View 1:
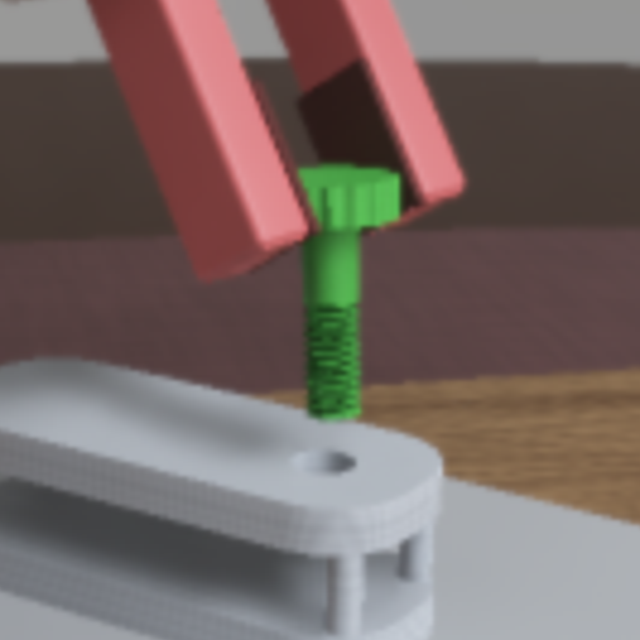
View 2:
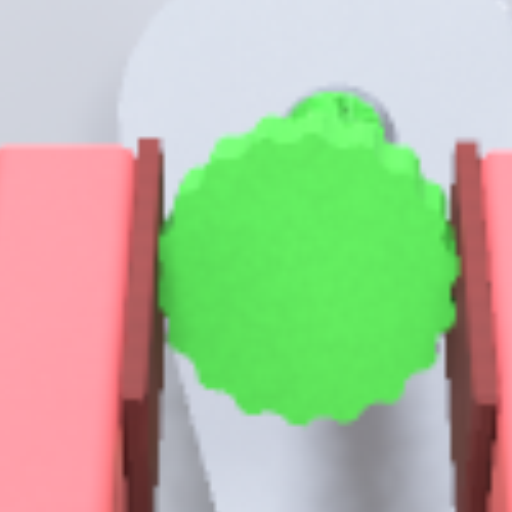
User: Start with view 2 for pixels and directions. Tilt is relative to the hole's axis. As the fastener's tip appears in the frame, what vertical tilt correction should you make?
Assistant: Tip tilted down

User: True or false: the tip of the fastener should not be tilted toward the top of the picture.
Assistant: True

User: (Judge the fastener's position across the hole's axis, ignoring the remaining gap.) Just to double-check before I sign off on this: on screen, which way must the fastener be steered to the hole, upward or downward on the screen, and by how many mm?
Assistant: Downward, 1.5 mm

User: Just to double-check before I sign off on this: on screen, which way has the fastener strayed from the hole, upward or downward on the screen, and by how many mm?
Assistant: Upward, 1.5 mm

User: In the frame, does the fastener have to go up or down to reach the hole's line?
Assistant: It has to go down in the frame.
